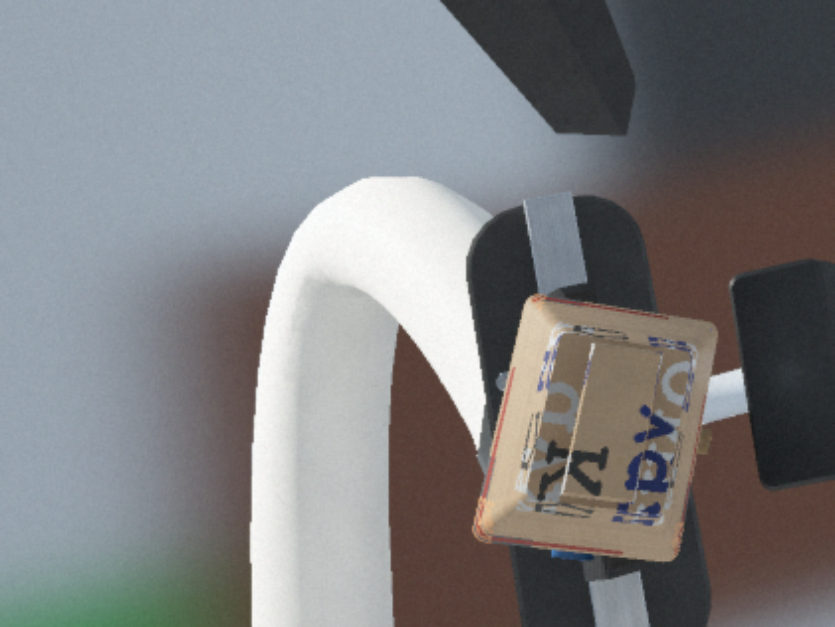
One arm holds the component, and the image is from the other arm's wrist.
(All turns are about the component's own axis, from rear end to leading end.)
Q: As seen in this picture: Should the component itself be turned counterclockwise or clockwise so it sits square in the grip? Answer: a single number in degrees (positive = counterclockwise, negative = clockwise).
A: 22
